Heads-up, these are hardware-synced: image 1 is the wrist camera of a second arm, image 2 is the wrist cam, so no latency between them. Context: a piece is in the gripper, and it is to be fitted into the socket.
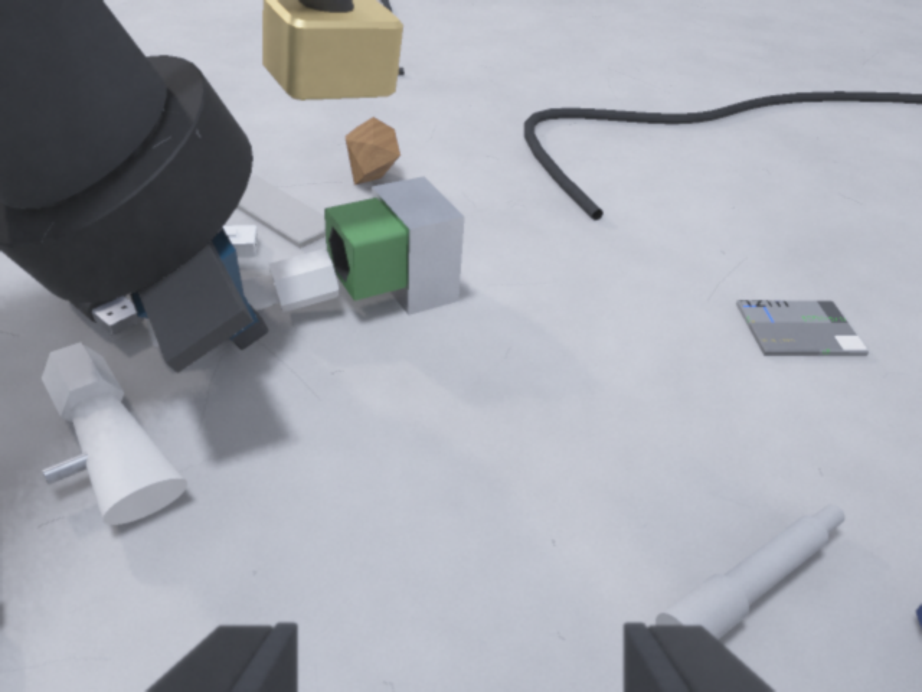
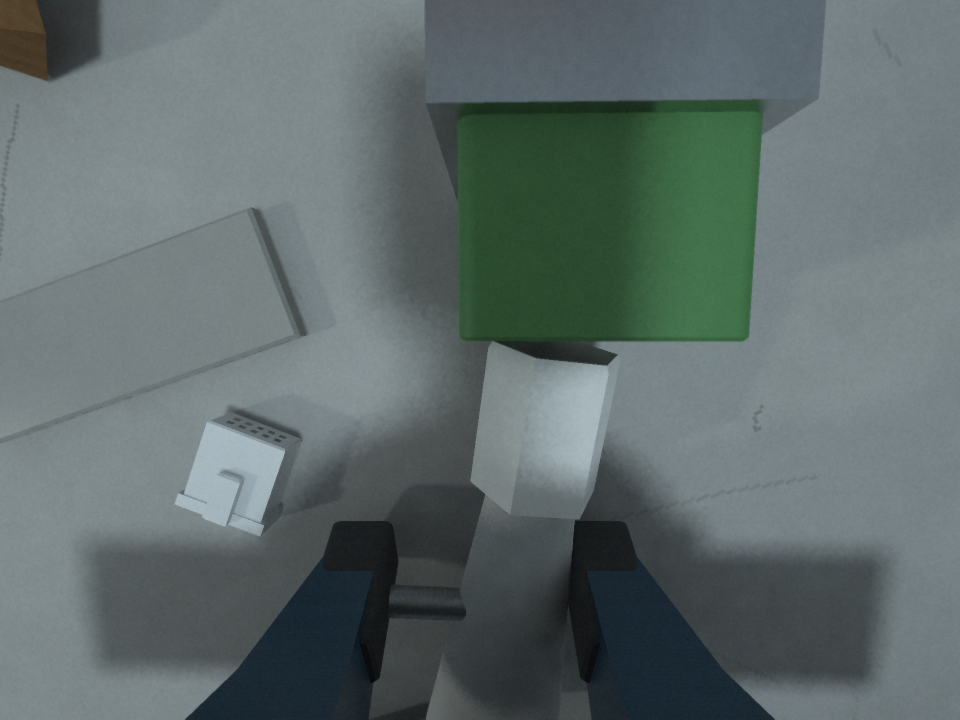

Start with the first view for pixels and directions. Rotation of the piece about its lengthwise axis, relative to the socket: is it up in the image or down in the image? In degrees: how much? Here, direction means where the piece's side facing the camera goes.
6.9° down

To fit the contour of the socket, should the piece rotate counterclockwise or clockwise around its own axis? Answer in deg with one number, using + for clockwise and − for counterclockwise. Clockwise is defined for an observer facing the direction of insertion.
-6.9

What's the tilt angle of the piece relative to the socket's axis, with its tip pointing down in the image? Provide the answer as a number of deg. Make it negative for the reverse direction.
-1.6

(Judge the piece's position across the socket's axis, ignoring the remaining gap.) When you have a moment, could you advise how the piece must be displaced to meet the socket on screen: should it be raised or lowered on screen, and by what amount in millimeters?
Raised, 5.8 mm

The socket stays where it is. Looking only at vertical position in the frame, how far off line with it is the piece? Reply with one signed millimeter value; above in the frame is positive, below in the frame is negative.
-5.8 mm

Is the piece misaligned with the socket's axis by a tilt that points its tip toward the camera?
Yes

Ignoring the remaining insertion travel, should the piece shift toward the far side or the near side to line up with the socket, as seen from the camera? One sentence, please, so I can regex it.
It should shift toward the near side.

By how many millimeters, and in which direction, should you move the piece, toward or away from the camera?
6.2 mm toward the camera

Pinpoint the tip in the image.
(332, 272)

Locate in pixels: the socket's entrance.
(339, 254)

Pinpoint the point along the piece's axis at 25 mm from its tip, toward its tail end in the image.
(263, 291)

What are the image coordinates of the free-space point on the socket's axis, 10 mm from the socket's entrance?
(312, 260)

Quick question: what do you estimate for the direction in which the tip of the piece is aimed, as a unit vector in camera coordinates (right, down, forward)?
[0.93, -0.29, 0.23]

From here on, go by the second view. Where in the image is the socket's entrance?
(580, 334)

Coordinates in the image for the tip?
(556, 347)

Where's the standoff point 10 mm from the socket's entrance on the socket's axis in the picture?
(578, 418)

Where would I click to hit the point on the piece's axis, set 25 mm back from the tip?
(528, 512)

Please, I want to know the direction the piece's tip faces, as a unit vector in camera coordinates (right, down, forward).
[0.13, -0.96, -0.24]

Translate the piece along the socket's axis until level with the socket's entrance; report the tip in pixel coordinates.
(556, 331)

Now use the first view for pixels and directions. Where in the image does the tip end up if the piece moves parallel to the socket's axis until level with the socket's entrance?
(338, 271)

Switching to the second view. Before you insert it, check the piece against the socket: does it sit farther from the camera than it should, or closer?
Farther

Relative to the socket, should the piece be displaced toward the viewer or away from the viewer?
Toward the viewer

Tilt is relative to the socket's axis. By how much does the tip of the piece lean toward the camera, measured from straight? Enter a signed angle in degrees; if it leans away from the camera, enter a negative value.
6.1°

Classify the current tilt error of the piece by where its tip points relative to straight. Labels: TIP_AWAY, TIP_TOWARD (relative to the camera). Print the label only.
TIP_TOWARD

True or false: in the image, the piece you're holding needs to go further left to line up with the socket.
False
